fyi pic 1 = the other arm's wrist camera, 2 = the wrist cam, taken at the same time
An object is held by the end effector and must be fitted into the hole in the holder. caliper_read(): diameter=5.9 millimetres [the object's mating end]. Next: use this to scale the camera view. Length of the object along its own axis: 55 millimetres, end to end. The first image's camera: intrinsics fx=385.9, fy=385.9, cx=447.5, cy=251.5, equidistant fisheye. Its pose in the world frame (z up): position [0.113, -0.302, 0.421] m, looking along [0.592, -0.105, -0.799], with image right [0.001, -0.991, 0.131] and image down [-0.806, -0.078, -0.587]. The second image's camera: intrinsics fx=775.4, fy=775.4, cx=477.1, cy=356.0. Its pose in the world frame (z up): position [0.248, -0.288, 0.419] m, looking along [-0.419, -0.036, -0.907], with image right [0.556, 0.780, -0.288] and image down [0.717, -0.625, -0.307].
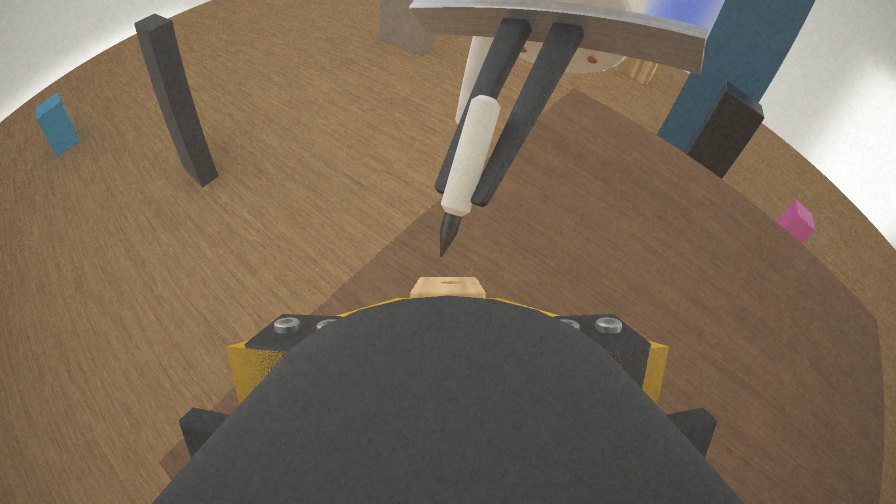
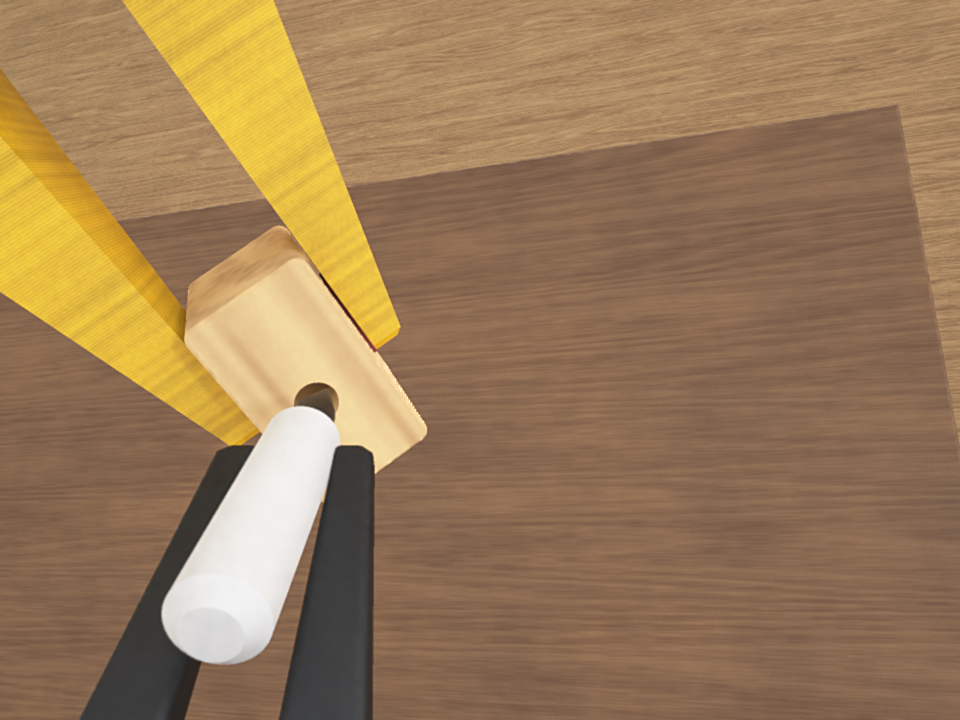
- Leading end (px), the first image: (441, 256)
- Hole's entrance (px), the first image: (451, 282)
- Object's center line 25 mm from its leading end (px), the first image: (462, 184)
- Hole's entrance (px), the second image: (316, 403)
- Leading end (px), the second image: (326, 391)
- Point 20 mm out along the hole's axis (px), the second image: (334, 454)
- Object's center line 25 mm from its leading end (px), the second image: (289, 469)
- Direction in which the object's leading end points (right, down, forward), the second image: [0.00, -0.34, 0.94]
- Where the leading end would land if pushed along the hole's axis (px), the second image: (318, 371)
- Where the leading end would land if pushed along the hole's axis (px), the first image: (441, 284)
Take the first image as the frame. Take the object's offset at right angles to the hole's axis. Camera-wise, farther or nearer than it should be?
Nearer
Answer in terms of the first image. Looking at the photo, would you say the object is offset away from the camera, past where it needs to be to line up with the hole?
No
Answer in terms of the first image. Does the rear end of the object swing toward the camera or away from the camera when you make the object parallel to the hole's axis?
Away
